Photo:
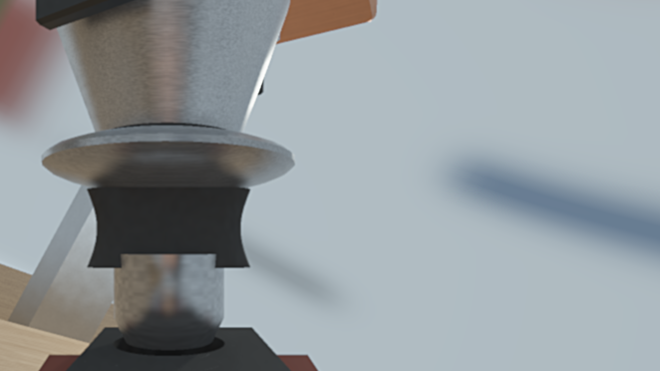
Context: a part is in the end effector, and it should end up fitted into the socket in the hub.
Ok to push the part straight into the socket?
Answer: Yes. It's lined up and straight, so guide it straight in.
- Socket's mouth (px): [169, 342]
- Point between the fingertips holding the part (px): [171, 66]
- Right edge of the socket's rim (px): [224, 342]

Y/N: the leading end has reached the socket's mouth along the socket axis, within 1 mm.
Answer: Yes
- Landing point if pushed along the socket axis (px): [169, 342]
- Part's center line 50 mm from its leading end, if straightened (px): [169, 126]
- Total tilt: 0°
